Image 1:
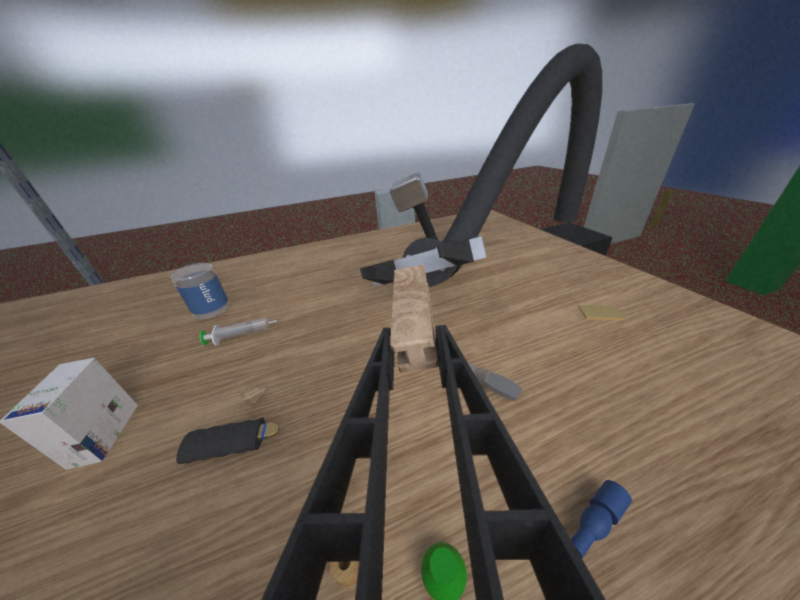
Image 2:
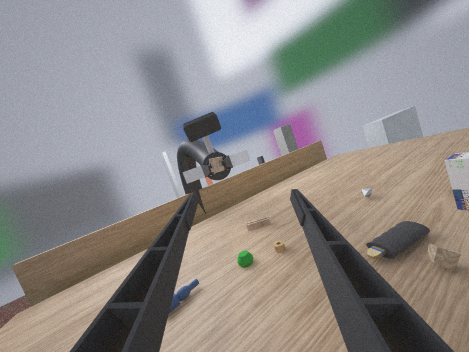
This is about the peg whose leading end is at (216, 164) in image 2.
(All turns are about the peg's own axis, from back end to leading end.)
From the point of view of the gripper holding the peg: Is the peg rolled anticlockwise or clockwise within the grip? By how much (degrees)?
9 deg anticlockwise
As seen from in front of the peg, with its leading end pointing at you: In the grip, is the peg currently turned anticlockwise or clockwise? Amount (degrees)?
9 deg clockwise
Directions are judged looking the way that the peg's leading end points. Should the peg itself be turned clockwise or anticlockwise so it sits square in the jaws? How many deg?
9 deg clockwise
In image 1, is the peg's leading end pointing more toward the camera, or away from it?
away
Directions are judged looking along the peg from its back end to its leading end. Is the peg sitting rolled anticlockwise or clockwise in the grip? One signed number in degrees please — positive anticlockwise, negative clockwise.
9
